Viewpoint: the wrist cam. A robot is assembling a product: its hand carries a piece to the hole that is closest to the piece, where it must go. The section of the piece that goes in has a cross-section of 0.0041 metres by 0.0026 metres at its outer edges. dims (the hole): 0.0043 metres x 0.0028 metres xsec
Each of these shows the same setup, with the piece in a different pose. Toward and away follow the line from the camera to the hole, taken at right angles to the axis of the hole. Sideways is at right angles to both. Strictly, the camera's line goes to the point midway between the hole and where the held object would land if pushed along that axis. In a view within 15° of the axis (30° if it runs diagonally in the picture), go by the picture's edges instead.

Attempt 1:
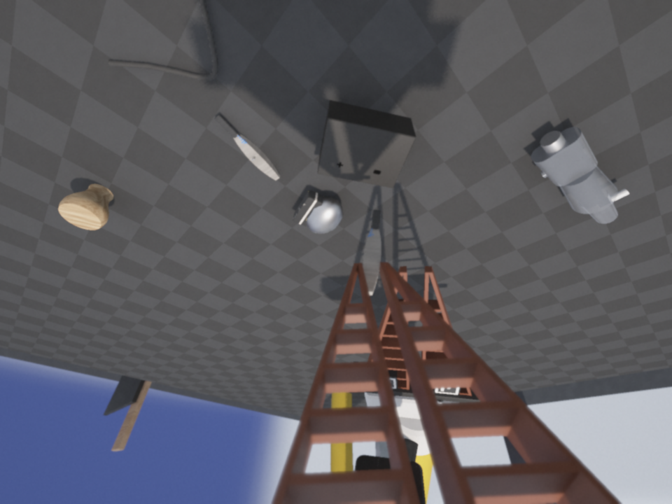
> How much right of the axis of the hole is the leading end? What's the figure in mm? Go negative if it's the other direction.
-2.0

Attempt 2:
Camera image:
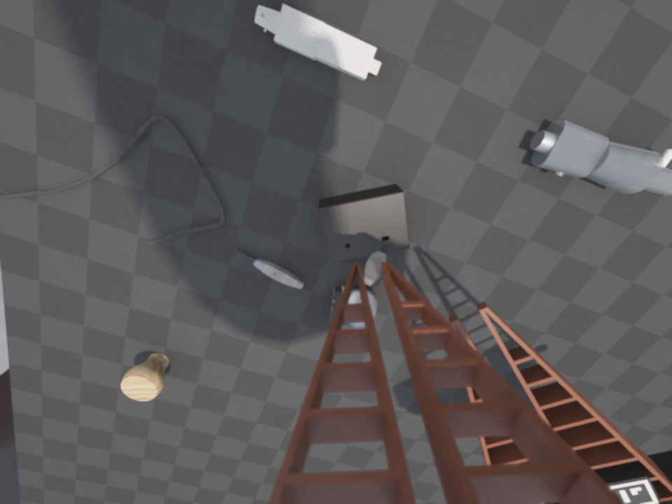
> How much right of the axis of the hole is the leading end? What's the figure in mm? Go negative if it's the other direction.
-2.3

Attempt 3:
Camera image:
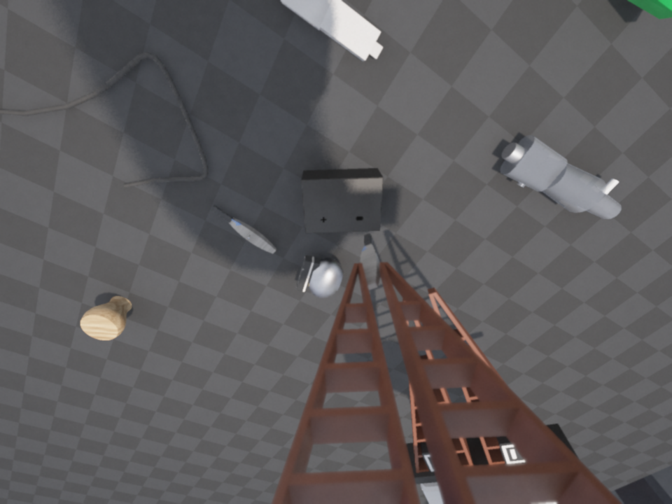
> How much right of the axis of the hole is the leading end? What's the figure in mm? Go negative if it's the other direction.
1.8
